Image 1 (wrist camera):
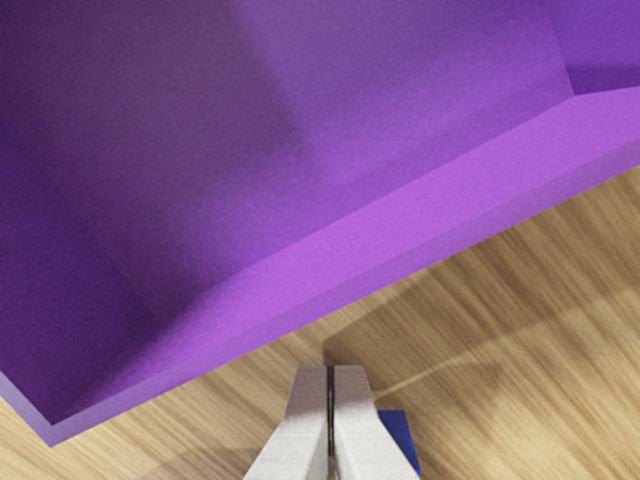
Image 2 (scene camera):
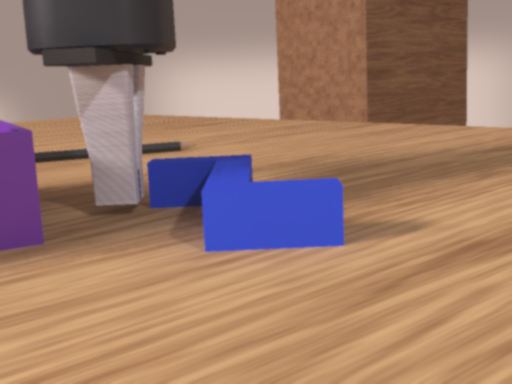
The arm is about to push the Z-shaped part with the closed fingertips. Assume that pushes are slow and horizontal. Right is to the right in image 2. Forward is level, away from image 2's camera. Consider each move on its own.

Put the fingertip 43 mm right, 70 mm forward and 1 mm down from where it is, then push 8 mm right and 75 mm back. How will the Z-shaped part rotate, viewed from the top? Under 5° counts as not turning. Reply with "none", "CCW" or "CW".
none

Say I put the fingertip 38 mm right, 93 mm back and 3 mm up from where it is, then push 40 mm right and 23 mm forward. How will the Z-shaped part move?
It slides, and turns counterclockwise by about 25° (seen from above).
